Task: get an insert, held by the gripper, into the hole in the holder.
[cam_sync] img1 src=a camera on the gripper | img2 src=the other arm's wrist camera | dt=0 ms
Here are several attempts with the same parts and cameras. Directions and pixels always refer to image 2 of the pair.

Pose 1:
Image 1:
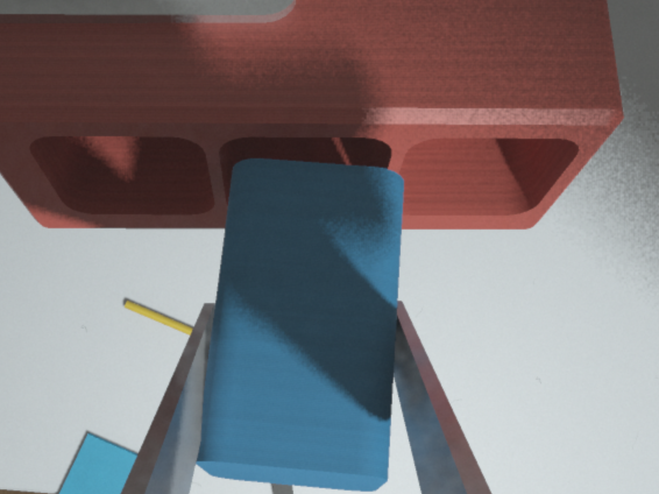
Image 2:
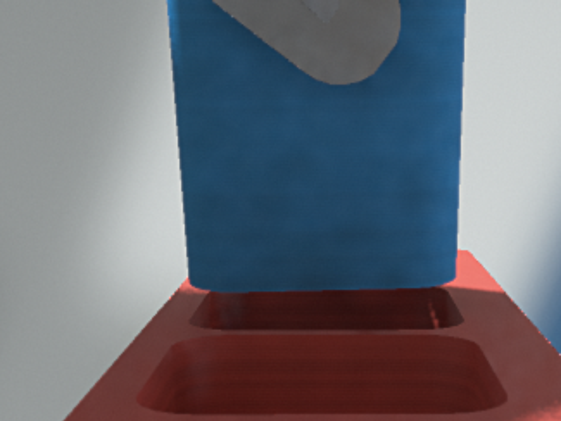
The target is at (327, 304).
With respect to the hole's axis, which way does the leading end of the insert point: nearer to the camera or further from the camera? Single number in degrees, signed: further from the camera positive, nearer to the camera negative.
6
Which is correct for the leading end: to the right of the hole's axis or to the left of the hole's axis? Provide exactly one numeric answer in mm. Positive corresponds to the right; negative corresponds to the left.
-1
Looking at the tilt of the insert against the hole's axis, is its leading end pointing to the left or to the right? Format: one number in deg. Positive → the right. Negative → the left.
1
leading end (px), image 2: (321, 257)

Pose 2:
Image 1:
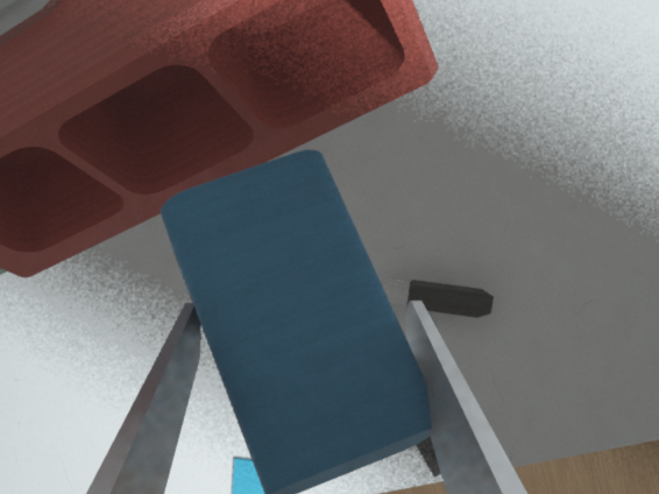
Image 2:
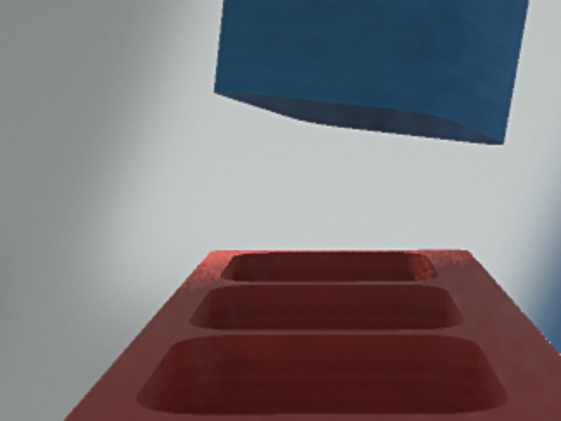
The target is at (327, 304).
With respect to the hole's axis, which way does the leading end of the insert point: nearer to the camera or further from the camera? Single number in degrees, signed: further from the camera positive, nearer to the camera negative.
-6
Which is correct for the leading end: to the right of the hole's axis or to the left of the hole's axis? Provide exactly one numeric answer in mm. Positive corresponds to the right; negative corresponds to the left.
6
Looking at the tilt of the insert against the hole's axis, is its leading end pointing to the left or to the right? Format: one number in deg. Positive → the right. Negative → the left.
-8
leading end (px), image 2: (364, 119)

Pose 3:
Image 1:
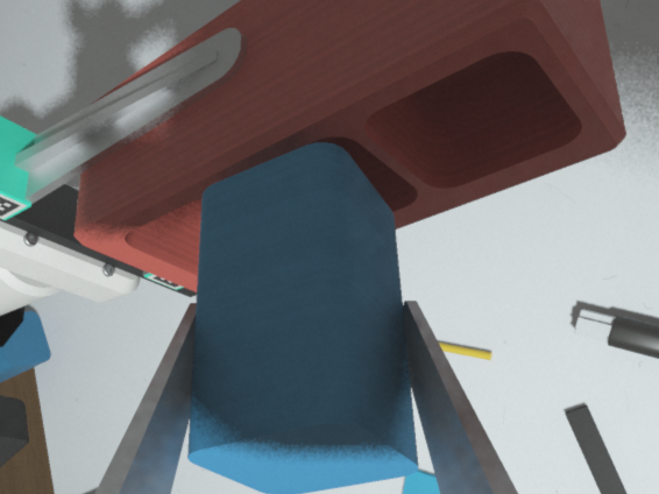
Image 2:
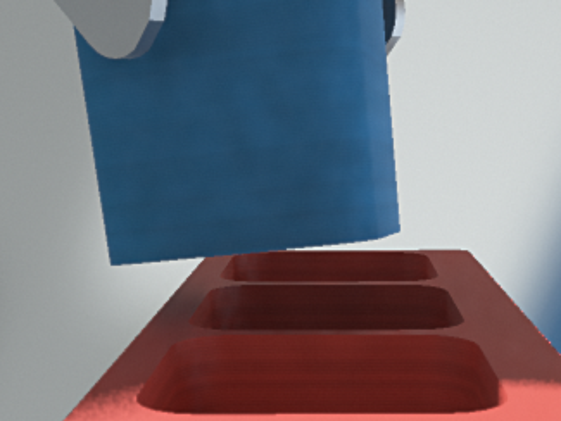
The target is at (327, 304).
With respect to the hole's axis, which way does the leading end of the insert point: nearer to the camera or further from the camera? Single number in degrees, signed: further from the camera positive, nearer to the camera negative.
-5
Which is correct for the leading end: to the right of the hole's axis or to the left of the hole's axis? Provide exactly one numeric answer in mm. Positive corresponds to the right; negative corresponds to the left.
-10
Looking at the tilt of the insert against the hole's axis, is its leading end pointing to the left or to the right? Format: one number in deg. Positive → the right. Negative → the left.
5
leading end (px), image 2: (264, 247)

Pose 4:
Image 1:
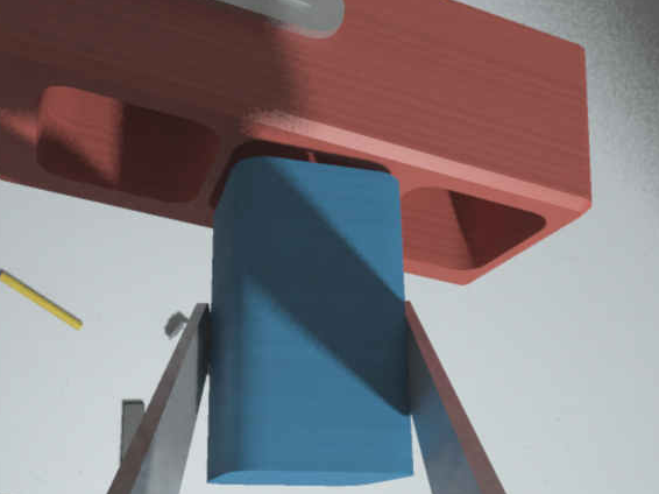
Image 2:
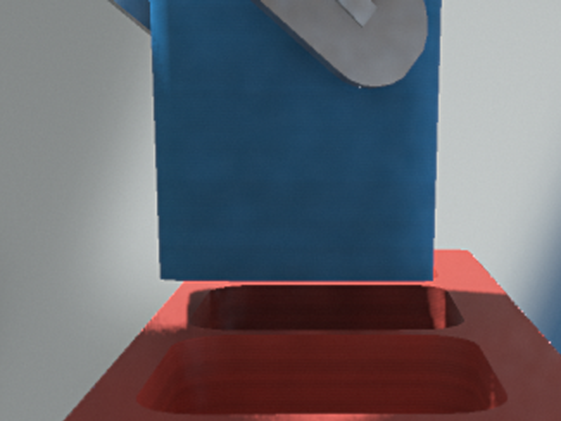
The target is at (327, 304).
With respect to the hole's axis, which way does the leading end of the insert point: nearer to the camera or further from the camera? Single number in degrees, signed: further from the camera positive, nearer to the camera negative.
-6
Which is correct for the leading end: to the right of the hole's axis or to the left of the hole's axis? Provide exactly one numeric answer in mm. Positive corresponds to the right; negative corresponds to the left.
-5
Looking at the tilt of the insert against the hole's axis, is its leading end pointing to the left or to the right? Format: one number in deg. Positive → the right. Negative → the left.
-1
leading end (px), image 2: (295, 275)
